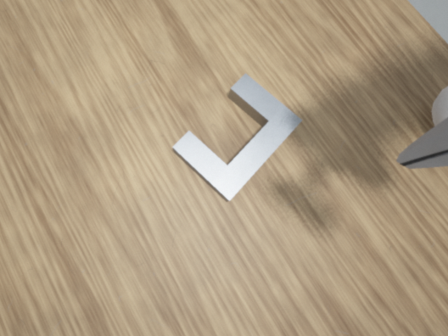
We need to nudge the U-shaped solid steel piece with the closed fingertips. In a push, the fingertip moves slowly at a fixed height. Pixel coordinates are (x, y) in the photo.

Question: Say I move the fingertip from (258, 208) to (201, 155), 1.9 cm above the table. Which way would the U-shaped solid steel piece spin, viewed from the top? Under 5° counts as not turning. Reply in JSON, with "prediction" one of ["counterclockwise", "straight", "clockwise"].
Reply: {"prediction": "clockwise"}
